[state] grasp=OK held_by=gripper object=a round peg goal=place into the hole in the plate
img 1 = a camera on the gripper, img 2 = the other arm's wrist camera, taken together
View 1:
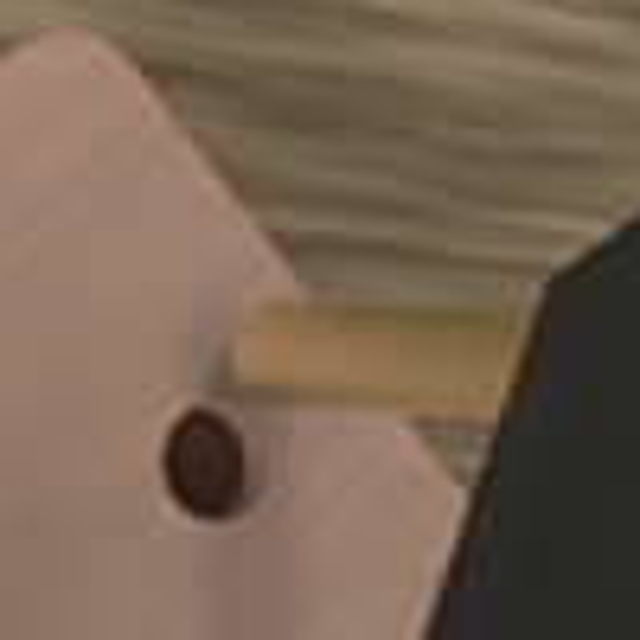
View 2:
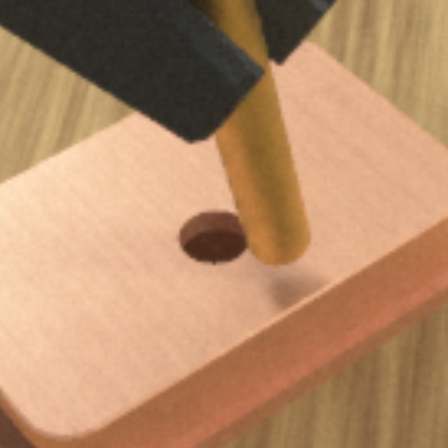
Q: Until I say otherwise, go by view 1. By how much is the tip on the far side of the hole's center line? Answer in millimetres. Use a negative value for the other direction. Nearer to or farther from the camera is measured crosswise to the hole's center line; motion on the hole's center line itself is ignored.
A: +4
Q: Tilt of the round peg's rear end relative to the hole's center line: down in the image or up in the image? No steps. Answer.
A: Down
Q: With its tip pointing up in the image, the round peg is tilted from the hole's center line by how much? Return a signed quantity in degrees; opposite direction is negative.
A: +8
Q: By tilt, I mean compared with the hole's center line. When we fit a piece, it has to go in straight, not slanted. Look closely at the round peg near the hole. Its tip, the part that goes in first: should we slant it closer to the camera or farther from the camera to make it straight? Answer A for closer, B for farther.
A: B
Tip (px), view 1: [273, 353]
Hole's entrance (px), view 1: [216, 462]
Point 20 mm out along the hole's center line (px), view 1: [352, 448]
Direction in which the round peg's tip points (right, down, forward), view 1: [-0.79, -0.03, 0.62]
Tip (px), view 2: [278, 237]
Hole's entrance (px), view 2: [215, 236]
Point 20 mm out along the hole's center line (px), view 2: [208, 120]
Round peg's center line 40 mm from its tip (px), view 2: [224, 37]
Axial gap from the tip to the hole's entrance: 4 mm
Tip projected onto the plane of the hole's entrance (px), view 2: [279, 257]
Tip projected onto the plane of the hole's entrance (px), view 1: [250, 356]
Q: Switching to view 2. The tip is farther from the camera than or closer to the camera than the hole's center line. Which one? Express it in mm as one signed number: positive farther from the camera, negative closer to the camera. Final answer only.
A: -4
